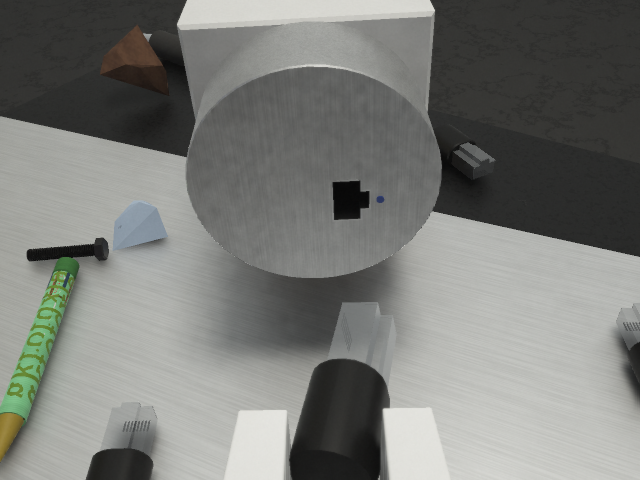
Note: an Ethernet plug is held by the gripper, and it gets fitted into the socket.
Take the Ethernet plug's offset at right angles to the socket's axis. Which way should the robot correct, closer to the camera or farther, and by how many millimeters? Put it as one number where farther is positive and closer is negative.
+6.8 mm
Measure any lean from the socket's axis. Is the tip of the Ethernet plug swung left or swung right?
It's swung right.
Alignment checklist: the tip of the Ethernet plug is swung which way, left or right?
right
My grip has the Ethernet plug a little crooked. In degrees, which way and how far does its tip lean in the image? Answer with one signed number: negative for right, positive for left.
-14°
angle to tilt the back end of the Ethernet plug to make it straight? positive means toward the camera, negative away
-2°
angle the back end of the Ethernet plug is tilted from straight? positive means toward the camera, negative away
+2°
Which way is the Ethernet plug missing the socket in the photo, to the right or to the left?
It's missing it to the right.
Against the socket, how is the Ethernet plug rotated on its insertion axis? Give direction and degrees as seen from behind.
Anticlockwise 10°
